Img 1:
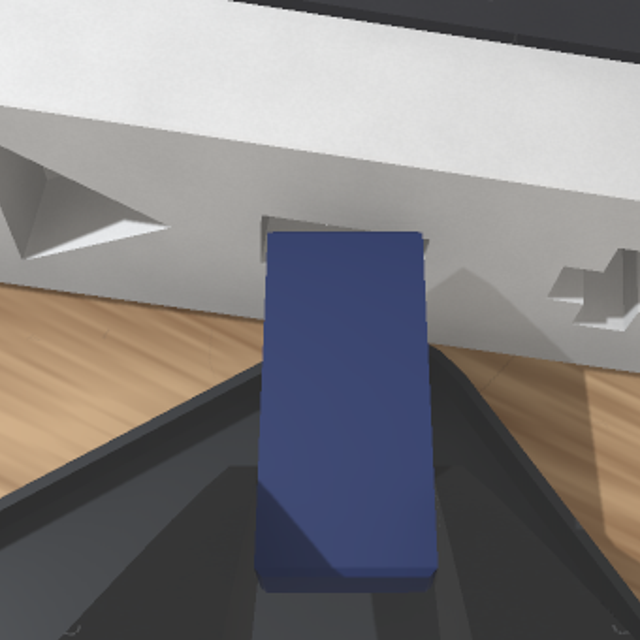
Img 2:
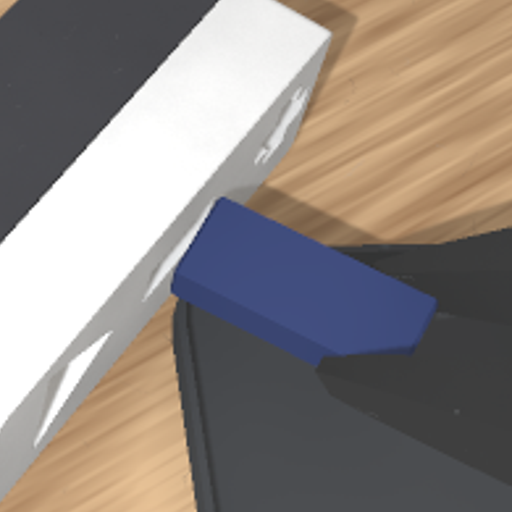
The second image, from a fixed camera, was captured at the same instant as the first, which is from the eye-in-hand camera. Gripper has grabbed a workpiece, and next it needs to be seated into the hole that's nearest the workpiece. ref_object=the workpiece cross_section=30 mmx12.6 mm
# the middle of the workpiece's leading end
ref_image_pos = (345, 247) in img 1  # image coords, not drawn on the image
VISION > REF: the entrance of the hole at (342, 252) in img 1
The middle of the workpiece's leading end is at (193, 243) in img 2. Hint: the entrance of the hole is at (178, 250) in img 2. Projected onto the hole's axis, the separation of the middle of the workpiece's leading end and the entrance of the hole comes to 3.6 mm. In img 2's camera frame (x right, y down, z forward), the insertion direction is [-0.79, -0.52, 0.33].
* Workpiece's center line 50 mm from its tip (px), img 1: (345, 479)
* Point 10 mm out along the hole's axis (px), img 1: (337, 292)
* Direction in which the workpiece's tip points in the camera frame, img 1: [0.00, -0.91, 0.40]
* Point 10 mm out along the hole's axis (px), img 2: (207, 267)
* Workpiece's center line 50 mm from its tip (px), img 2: (351, 320)
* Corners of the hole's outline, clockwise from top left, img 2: (214, 197), (203, 229), (142, 303), (151, 272)
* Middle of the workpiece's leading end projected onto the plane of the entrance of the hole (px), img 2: (183, 236)
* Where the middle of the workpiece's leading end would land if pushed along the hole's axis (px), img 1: (347, 232)
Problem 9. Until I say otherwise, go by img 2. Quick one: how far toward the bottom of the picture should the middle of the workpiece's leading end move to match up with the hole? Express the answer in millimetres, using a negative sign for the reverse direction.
+4.1
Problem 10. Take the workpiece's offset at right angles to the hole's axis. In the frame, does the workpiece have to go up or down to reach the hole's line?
It has to go down in the frame.
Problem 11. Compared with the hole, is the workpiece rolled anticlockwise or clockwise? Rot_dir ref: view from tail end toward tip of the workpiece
Anticlockwise
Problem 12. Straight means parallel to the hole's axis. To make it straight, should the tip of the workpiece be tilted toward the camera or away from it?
The tip should be tilted 3° away from the camera.
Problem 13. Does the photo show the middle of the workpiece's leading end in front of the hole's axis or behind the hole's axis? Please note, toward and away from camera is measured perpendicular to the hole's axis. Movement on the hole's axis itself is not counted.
In front
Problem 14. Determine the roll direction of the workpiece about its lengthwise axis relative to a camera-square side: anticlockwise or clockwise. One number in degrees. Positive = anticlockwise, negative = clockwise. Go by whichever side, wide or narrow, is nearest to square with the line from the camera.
-30
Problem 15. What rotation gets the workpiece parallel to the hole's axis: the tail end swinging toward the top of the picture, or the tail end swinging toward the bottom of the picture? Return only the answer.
Down
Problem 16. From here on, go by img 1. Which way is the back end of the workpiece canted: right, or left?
It's canted right.
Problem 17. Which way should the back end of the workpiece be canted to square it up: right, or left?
It should be canted left.
